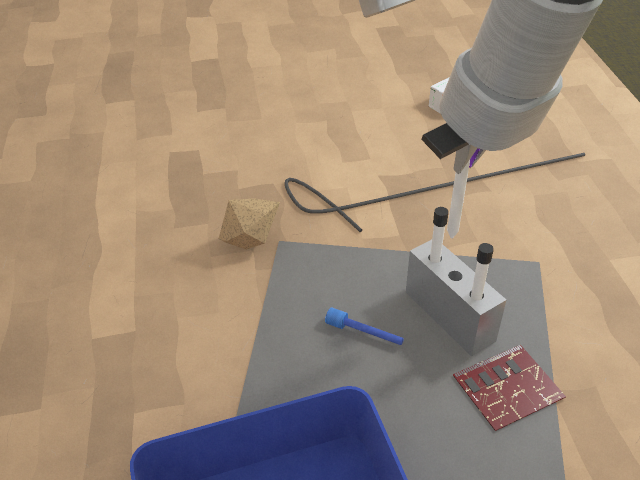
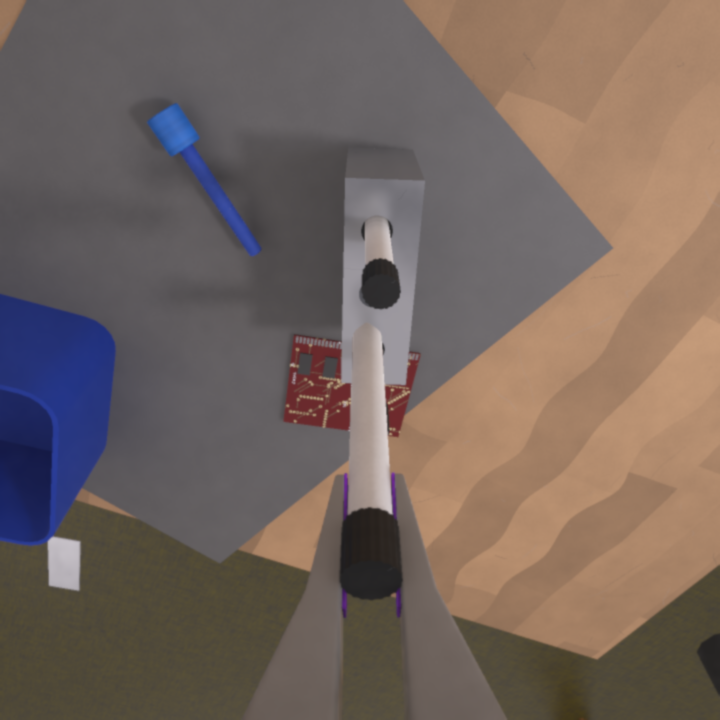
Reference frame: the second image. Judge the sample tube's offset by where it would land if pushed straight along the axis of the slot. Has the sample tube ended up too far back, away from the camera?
No

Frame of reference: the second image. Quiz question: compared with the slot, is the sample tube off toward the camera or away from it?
Toward it

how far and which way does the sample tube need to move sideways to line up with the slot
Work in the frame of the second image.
3 mm right

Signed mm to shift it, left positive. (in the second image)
-3 mm

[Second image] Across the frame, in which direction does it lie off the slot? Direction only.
left
